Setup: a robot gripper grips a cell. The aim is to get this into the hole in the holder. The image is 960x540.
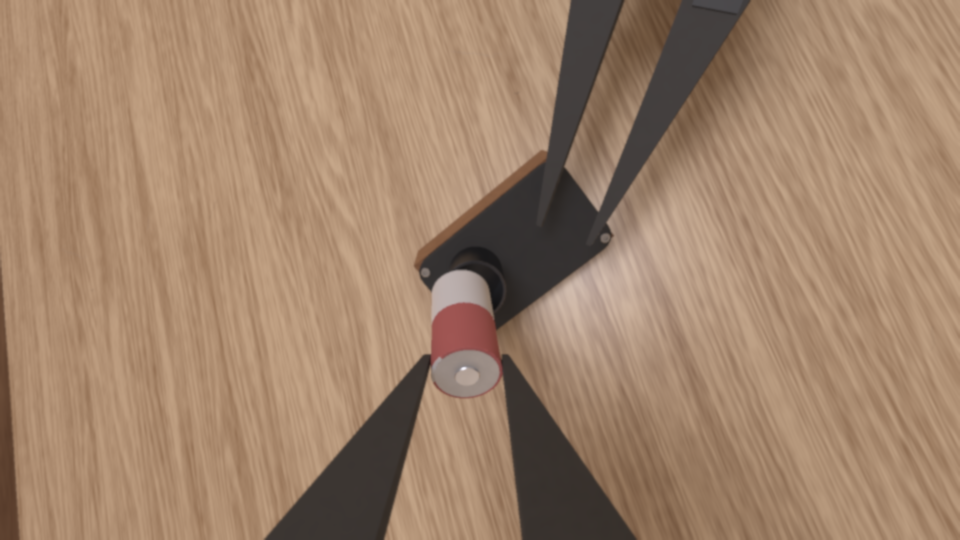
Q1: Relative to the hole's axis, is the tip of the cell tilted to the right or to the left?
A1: left
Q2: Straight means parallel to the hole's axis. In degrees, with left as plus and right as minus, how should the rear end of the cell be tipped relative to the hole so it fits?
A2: +6.6°
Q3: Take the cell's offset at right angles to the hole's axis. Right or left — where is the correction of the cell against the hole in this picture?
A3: Right
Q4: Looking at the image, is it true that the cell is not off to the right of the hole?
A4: Yes
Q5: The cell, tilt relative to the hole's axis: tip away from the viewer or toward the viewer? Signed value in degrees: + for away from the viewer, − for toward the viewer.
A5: -17.3
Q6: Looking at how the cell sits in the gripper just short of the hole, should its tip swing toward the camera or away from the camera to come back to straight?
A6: Its tip should swing 17.3° away from the camera.
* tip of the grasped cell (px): (460, 293)
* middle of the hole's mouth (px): (474, 291)
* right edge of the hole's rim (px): (503, 293)
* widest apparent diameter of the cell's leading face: 57 px
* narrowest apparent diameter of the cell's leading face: 46 px
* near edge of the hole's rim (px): (477, 263)
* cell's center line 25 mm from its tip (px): (463, 329)
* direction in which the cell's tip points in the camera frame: [-0.08, -0.53, 0.84]
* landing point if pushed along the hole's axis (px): (461, 290)
